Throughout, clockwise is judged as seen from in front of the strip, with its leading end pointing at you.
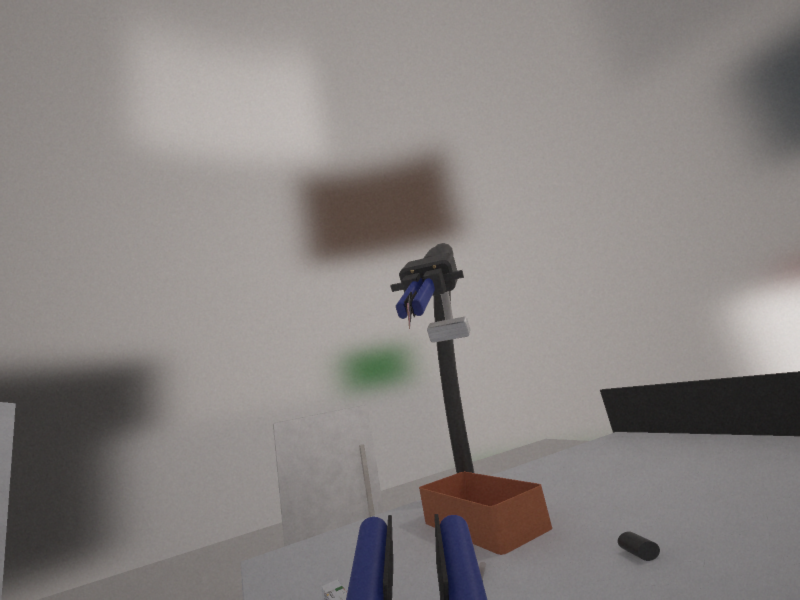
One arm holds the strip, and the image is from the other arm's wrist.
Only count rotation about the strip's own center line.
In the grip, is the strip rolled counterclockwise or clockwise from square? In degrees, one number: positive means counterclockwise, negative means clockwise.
-12
